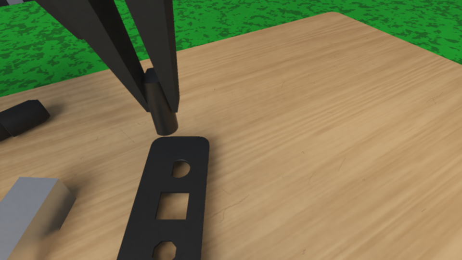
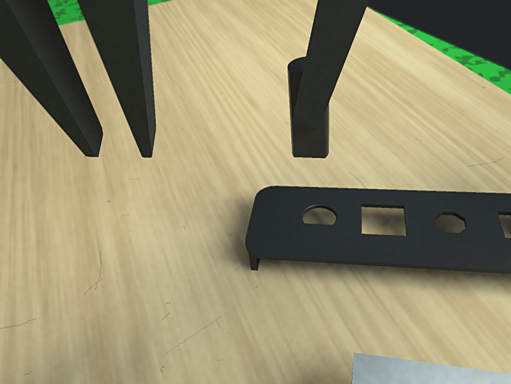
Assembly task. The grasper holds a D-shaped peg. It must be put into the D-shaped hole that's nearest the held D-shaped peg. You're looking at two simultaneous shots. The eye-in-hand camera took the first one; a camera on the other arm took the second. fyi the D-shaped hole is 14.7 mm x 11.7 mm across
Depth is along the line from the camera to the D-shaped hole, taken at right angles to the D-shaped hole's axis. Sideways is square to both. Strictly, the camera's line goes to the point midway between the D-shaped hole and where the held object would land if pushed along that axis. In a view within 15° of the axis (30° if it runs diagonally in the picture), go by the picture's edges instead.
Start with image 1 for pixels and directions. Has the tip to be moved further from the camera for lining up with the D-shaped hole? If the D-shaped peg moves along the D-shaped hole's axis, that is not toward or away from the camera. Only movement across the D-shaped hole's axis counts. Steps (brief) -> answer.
Image 1: tip at (166, 127), D-shaped hole at (179, 168)
Image 2: tip at (310, 151), D-shaped hole at (319, 216)
Let g be the gap along the axis, d the offset away from image 1's camera, and s the offset to the right in image 1
s ≈ -1.2 mm
In image 1 it looks 25.4 mm out along the axis: 0.61 g + 0.79 d = 25.4
In image 2 it looks 24.9 mm out along the axis: 0.72 g - 0.2 d + 0.67 s = 24.9
Solving: g = 36.7 mm, d = 3.8 mm
Answer: No
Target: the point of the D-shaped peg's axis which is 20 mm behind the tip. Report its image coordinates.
(159, 100)
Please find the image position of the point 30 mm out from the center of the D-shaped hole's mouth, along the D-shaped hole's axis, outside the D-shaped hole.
(171, 138)
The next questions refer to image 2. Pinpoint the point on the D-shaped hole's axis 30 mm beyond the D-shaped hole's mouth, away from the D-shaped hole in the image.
(318, 162)
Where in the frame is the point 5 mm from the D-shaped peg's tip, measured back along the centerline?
(310, 140)
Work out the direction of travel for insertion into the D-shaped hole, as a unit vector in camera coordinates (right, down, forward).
[0.09, 0.75, 0.66]
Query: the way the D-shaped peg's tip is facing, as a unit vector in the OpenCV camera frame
[0.09, 0.75, 0.66]
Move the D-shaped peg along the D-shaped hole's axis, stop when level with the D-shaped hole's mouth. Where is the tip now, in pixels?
(311, 220)
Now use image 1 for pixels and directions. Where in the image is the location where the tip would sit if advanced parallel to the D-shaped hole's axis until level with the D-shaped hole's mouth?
(176, 164)
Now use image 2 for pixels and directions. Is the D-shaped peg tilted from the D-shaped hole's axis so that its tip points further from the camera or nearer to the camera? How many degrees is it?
0°
